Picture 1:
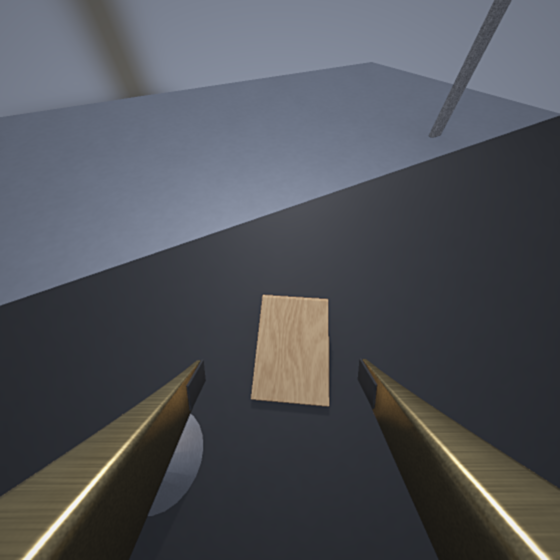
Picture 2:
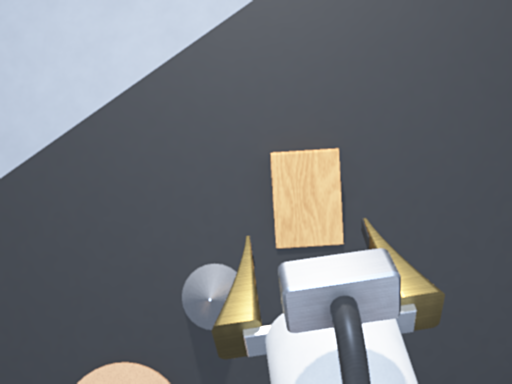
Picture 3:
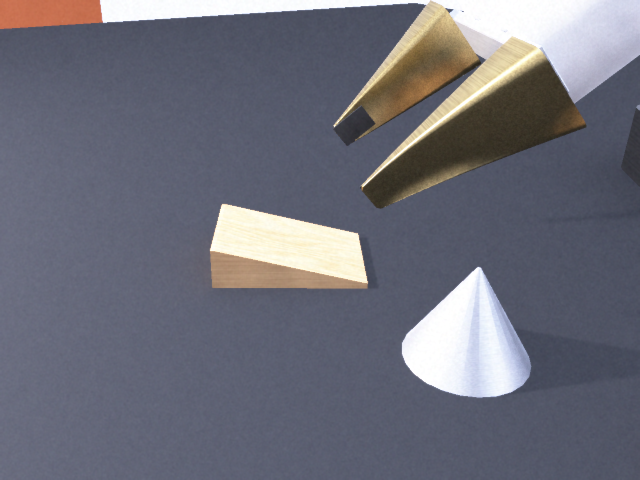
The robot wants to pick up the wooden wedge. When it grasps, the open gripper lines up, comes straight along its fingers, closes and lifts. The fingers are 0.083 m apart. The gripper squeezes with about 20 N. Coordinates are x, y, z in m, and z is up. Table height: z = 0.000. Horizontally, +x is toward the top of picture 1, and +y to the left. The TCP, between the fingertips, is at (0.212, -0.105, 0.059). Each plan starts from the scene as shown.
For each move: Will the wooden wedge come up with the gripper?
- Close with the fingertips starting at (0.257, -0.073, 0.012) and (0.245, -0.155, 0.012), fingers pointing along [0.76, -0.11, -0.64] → Yes.
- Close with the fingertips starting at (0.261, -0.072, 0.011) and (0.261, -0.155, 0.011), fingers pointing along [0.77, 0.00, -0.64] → Yes.
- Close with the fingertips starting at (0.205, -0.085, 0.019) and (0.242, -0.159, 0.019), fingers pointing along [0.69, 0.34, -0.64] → No.
